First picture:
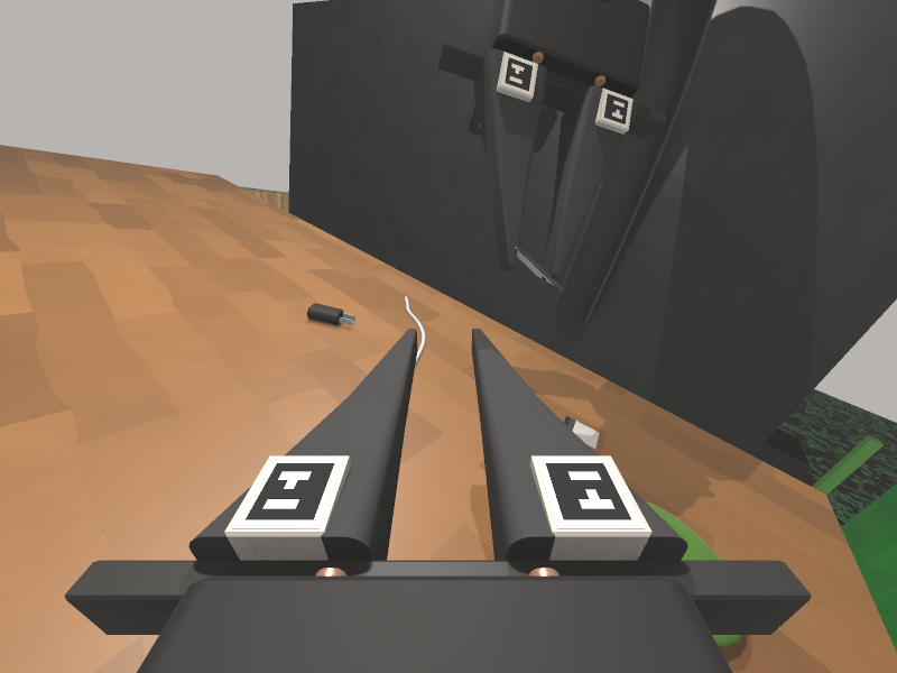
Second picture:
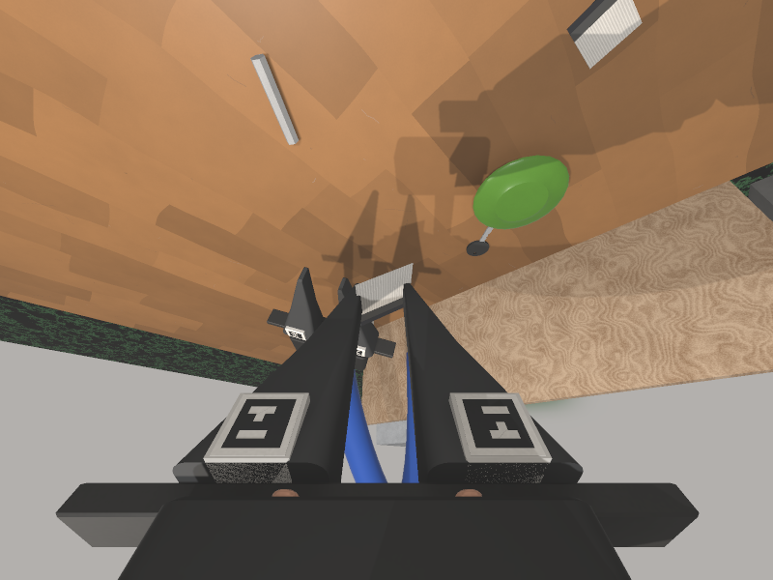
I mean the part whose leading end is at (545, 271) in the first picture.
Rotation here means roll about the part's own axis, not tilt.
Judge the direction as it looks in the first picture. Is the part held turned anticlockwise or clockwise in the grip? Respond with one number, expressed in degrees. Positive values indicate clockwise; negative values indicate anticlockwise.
28
